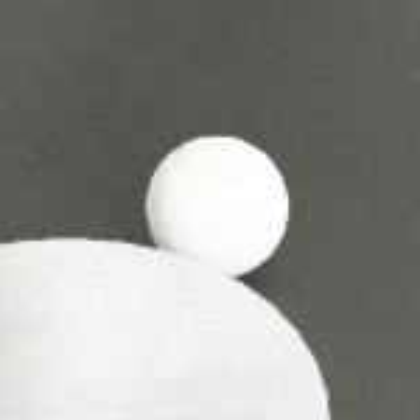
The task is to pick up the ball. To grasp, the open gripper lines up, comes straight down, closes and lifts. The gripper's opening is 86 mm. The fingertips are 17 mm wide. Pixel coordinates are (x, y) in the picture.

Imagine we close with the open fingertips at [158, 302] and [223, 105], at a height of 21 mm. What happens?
It's held firmly, and lifts cleanly.
